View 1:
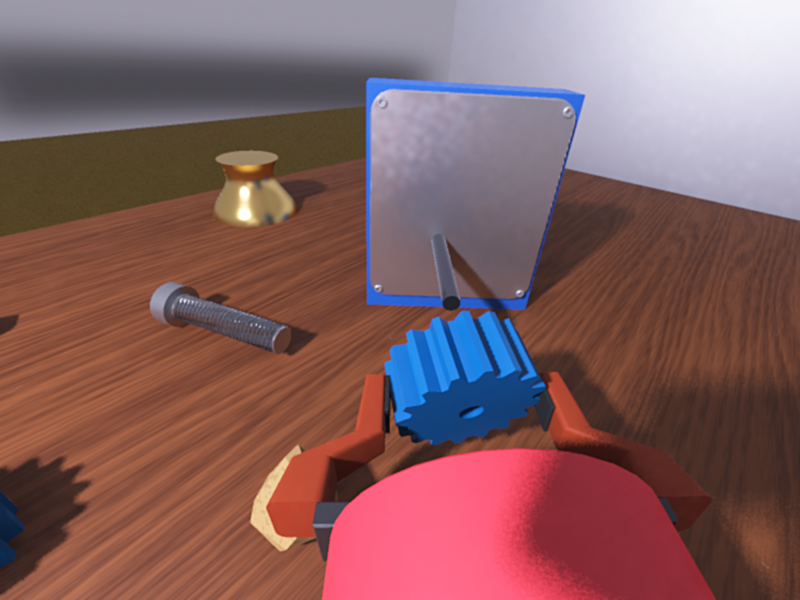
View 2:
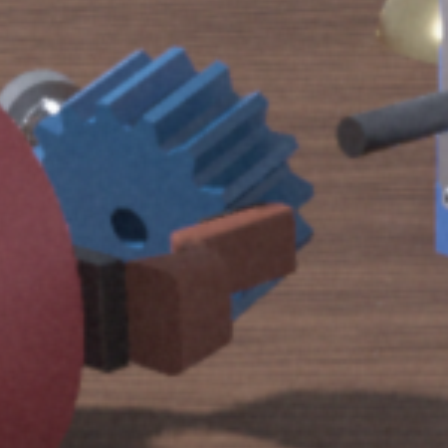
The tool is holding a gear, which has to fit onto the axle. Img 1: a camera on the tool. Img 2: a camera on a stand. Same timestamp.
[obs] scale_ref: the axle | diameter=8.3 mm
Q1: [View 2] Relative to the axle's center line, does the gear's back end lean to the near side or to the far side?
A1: Near side

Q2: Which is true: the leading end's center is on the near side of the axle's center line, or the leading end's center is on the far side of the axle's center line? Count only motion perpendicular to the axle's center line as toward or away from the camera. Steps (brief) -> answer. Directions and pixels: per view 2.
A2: View 2: leading end at [202, 170], axle at [350, 137]
View 1: leading end at [452, 355], axle at [451, 303]
Let g be the gap along the axis, d the offset away from view 2's camera, and s the offset downward in view 2
s ≈ -1.6 mm
In view 2 it looks 28.5 mm out along the axis: 0.74 g + 0.67 d = 28.5
In view 1 it looks -3.8 mm across the axis (right is positive): -0.99 d + 0.1 s = -3.8
Solving: g = 35.2 mm, d = 3.7 mm
Final answer: Far side

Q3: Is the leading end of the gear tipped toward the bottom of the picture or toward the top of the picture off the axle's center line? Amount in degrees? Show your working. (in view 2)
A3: Leading end at [202, 170]
20 mm back along its center line: [139, 219]
If it were straight, that would be at [121, 192]
The difference has a component of 30.6 px toward the bottom of the picture
At about 5.39 px/mm, that's 30.6 / 5.39 = 5.7 mm
Its back end leans asin(5.7 / 20) = 17° that way, so its leading end points toward the top of the picture
Final answer: Up, 17°

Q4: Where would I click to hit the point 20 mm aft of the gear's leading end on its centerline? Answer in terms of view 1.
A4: [468, 403]

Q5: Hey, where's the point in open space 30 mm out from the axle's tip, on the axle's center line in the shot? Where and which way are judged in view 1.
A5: [460, 347]

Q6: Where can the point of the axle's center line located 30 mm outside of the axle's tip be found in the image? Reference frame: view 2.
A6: [236, 169]

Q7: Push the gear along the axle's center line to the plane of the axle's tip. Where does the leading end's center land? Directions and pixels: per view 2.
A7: [336, 133]

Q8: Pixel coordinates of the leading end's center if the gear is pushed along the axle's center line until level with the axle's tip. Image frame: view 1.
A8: [442, 302]
